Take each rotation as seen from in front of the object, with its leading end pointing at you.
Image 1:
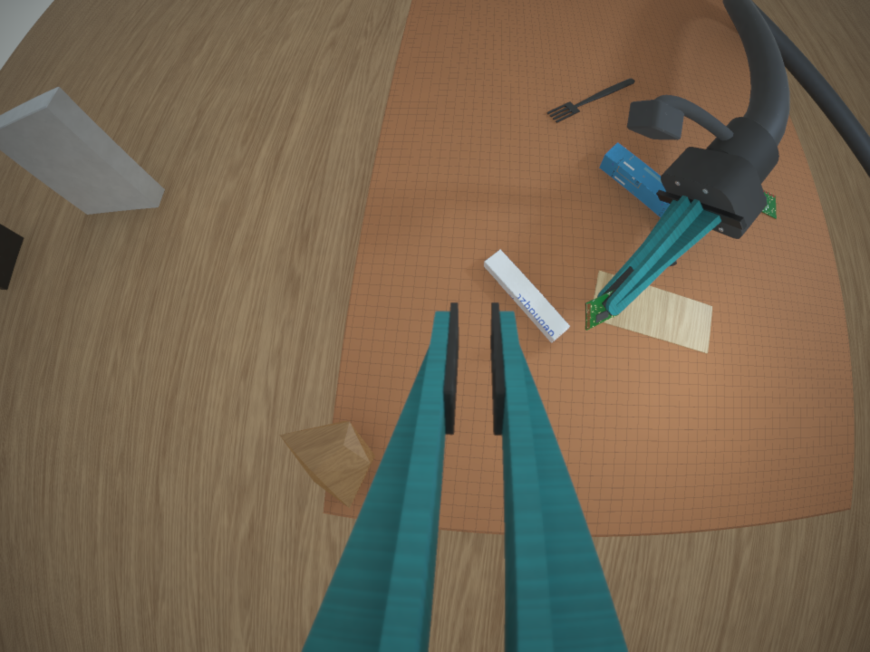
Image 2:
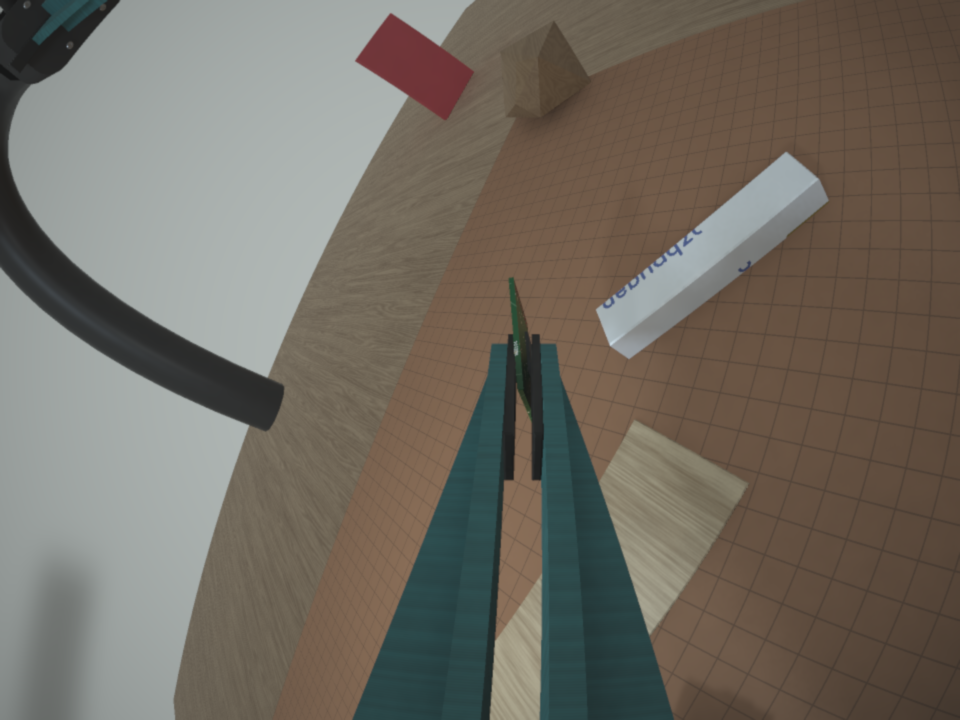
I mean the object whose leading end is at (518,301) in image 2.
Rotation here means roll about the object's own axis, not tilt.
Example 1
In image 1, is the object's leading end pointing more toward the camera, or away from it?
toward
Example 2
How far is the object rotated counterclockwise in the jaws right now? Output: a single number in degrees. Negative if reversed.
-9
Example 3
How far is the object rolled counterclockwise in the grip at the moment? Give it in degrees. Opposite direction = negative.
-9
